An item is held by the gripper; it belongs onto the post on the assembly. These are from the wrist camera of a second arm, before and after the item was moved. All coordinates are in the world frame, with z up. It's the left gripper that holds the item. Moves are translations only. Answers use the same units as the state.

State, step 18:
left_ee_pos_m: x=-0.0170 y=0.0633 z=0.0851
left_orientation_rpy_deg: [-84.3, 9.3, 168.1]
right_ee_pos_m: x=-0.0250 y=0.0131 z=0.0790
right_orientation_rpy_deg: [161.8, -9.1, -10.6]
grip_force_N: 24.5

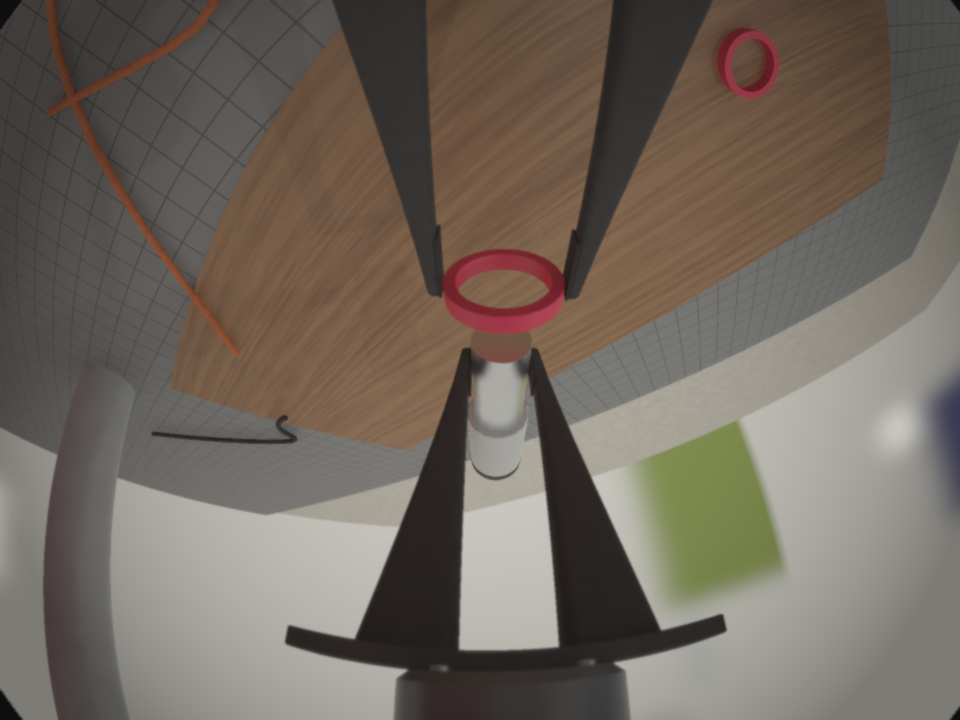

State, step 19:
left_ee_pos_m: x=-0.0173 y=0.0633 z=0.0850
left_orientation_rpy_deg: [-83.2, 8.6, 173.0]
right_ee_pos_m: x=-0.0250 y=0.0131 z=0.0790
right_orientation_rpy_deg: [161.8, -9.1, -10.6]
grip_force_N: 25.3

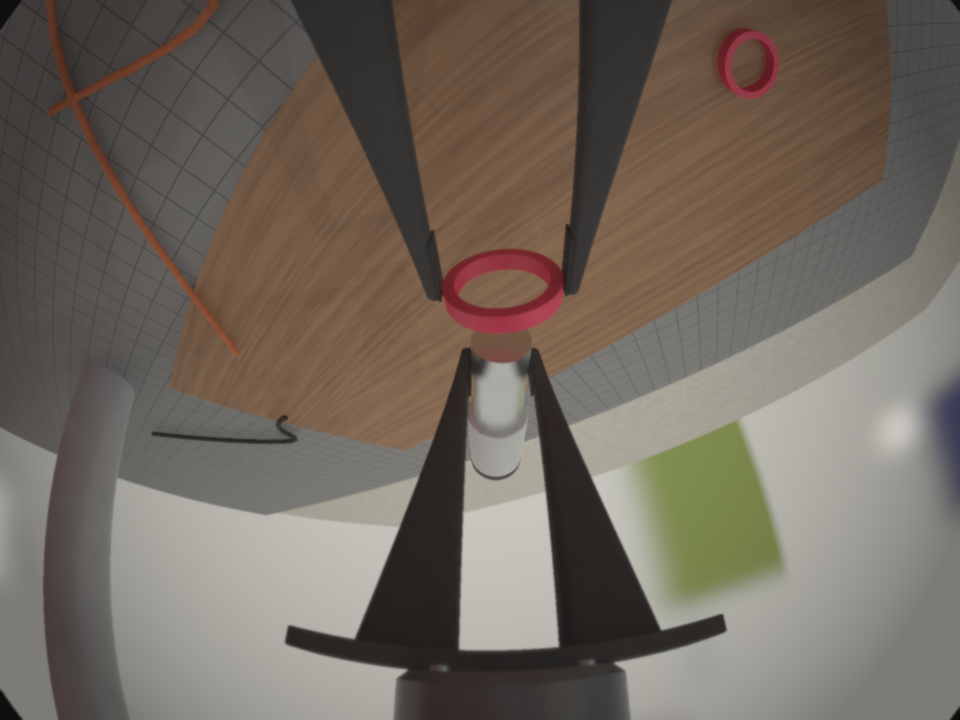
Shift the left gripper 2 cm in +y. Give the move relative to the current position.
x=0.0000 y=0.0200 z=0.0000
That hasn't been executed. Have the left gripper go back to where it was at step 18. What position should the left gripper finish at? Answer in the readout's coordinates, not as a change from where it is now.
x=-0.0170 y=0.0633 z=0.0851
